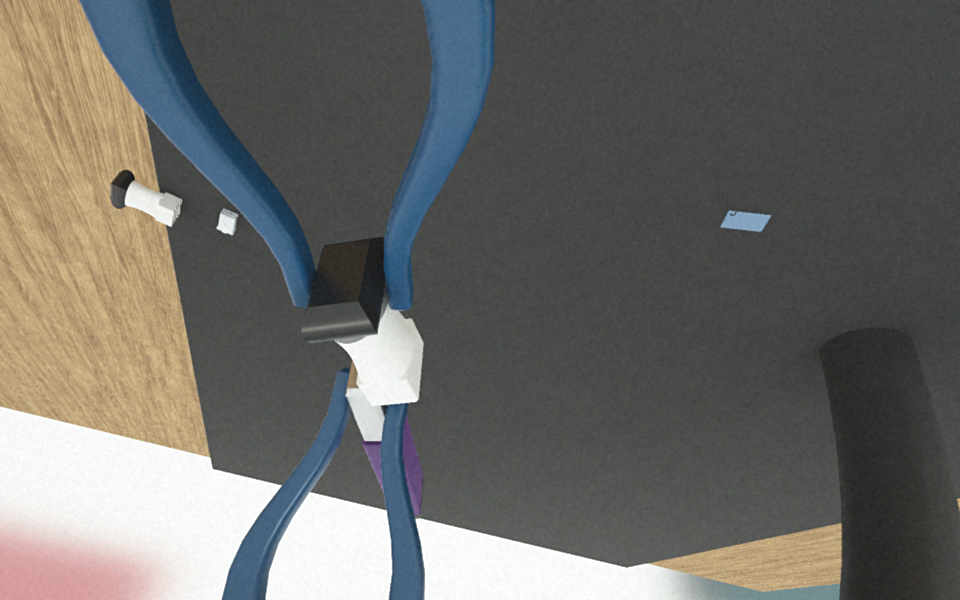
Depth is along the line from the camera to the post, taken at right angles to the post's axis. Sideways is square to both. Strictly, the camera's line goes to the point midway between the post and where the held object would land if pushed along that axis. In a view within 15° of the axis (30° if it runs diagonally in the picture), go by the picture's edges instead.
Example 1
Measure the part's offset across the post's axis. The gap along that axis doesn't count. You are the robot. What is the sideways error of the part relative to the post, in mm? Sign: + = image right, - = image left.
+11 mm
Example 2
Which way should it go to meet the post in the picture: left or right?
Left
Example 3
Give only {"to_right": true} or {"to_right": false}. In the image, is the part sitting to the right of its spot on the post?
{"to_right": true}
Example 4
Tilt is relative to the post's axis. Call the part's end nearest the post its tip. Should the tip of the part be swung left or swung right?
It should be swung left.
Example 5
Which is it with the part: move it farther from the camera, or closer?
Move it farther from the camera, 9 mm.
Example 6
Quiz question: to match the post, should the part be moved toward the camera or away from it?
Away from it
